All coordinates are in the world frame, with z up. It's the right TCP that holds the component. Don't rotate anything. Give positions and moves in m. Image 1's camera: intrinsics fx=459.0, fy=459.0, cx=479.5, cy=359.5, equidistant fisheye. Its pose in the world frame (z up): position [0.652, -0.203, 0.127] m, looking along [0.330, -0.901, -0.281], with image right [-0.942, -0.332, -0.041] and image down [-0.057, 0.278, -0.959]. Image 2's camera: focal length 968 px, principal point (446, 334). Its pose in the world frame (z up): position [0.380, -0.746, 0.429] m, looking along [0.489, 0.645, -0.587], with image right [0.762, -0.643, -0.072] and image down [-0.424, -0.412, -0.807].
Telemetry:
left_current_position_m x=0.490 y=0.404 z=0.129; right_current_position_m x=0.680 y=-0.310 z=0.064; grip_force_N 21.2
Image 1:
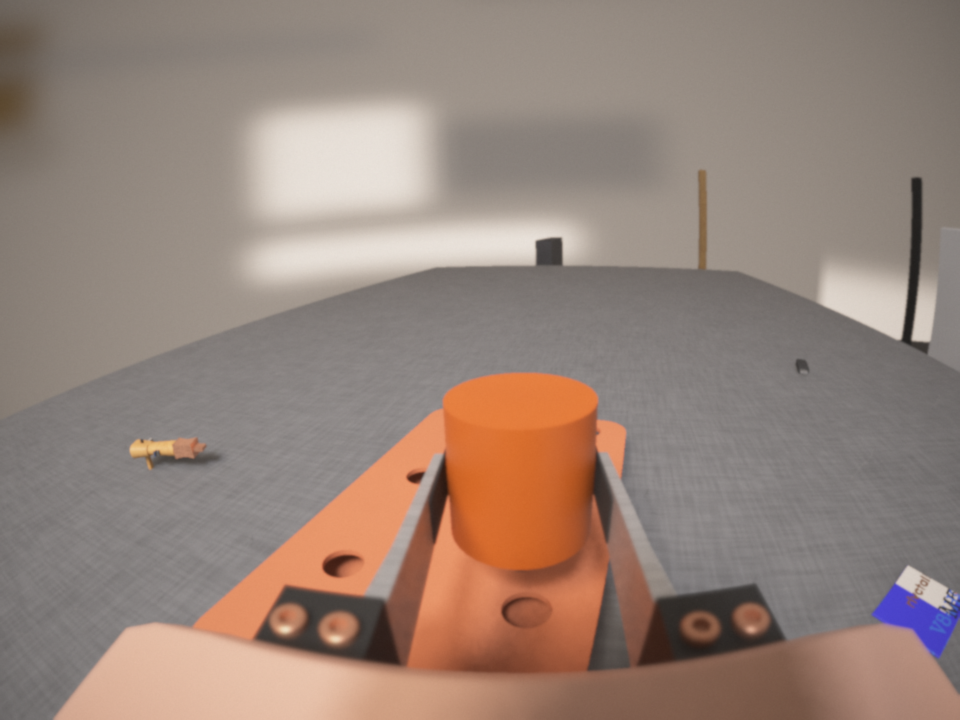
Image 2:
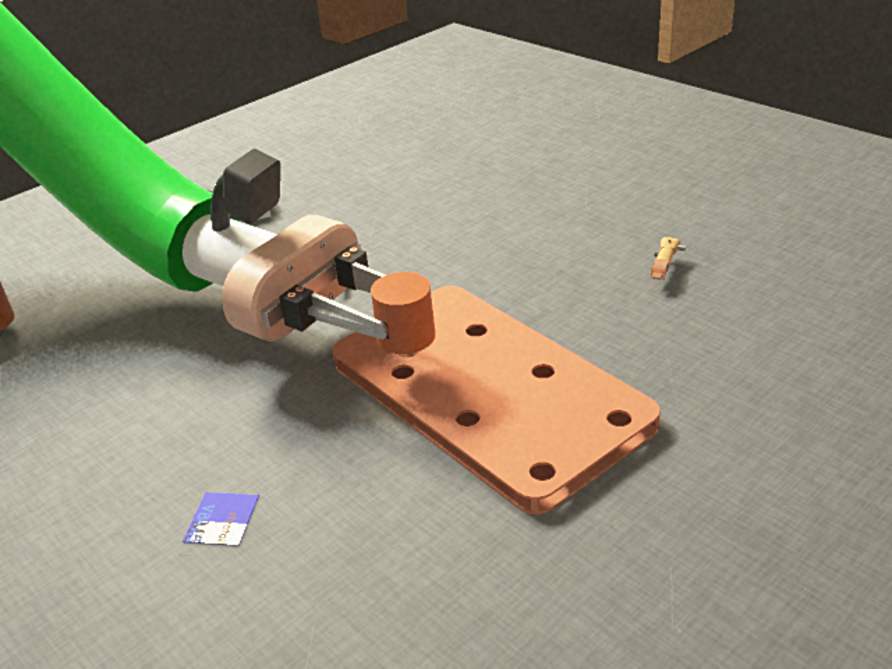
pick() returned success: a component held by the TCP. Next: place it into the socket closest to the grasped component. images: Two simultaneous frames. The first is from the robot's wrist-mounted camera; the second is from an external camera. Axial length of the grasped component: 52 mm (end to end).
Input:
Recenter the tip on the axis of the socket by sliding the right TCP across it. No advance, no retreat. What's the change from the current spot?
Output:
x=-0.003 y=0.005 z=0.000
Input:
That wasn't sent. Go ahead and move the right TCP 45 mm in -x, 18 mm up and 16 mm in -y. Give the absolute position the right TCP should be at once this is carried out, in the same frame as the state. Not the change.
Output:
x=0.635 y=-0.326 z=0.082
